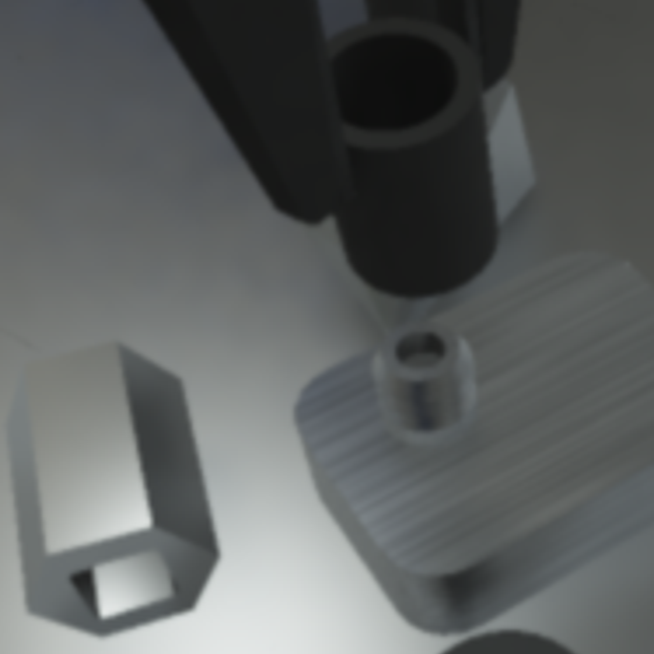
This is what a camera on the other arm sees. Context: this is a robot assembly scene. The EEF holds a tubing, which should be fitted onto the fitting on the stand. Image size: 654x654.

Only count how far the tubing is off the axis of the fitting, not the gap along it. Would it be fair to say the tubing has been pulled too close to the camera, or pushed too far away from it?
pulled
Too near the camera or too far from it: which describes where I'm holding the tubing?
Too near the camera.
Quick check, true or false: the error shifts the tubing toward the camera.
True
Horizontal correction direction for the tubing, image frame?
left
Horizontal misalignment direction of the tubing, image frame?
right
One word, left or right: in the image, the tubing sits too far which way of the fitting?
right
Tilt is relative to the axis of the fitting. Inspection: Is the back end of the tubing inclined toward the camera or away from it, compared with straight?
The back end is inclined 6° toward the camera.
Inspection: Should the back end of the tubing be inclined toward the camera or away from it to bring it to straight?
The back end should be inclined 6° away from the camera.
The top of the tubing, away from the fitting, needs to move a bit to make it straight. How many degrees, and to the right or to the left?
2° to the right
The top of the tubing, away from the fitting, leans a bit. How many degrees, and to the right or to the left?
2° to the left
